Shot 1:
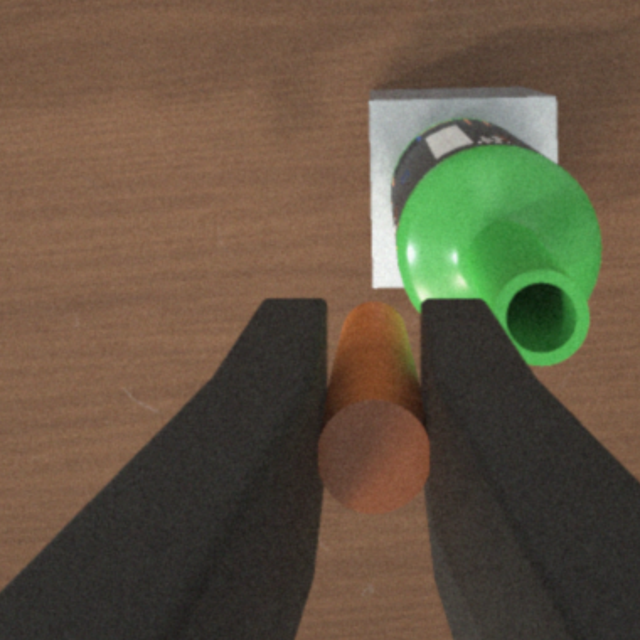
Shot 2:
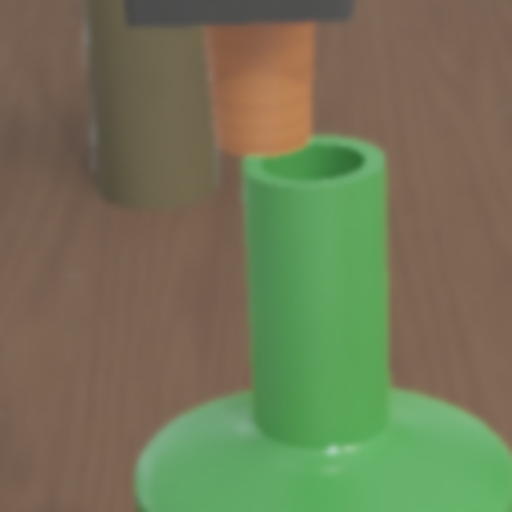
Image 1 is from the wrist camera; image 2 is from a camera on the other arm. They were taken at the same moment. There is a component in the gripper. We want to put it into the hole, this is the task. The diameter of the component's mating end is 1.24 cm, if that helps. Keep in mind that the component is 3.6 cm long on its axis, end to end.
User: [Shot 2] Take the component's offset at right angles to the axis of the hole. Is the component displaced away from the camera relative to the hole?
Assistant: No

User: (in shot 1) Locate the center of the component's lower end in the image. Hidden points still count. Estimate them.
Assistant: (373, 333)

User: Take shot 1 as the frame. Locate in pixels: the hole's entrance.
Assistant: (541, 317)

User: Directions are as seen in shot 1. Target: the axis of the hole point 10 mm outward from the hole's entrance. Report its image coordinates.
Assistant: (554, 339)

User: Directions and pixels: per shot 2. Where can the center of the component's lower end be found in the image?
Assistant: (262, 139)

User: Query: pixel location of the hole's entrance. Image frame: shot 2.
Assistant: (312, 161)

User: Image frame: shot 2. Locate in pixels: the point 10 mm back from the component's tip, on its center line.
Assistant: (259, 55)

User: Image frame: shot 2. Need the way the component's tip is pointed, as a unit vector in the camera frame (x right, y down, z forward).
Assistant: [0.12, 0.91, 0.38]

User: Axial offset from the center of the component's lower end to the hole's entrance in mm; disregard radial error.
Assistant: 14.9 mm

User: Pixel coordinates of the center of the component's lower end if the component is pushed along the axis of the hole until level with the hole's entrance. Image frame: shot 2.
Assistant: (267, 259)

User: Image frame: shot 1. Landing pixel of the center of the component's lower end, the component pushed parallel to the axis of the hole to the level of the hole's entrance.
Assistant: (373, 301)
